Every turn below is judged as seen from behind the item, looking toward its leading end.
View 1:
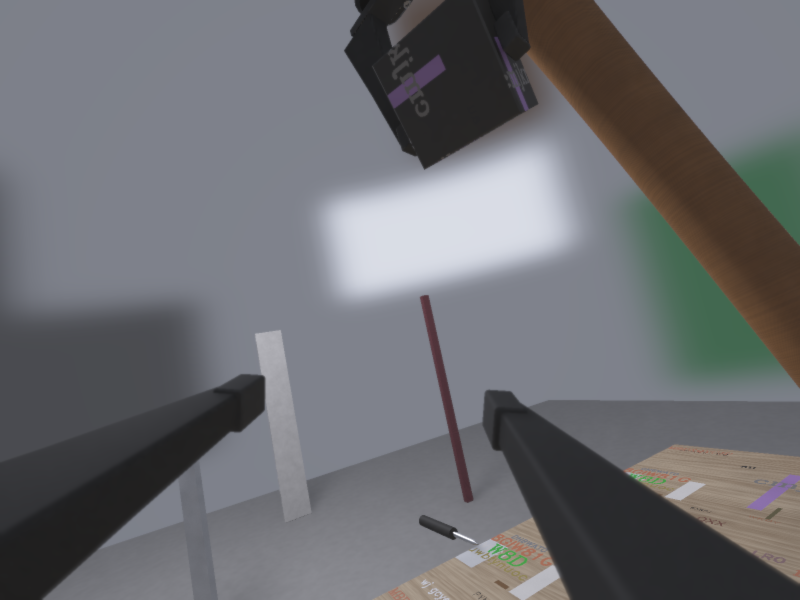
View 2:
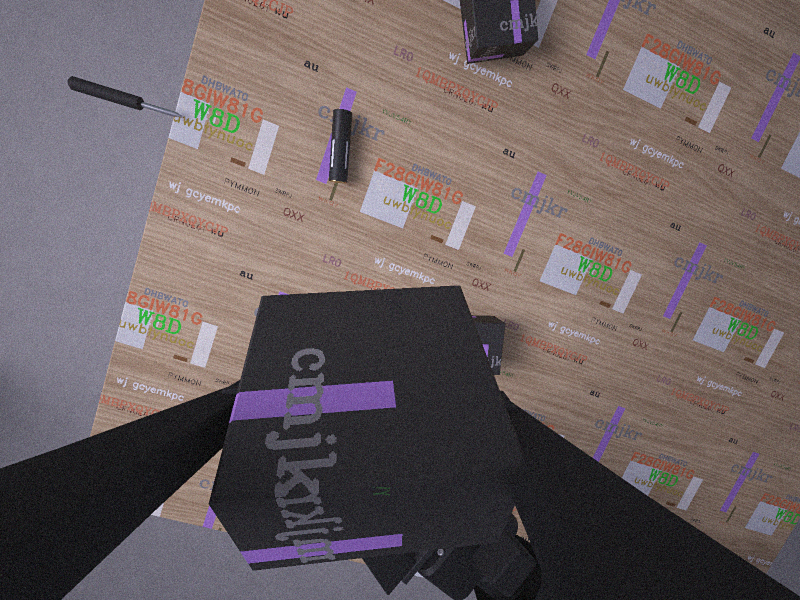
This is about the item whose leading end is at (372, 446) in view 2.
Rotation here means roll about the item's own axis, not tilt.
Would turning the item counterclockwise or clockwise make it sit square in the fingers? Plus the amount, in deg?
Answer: 10° clockwise

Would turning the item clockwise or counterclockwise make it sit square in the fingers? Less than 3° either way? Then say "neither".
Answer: clockwise
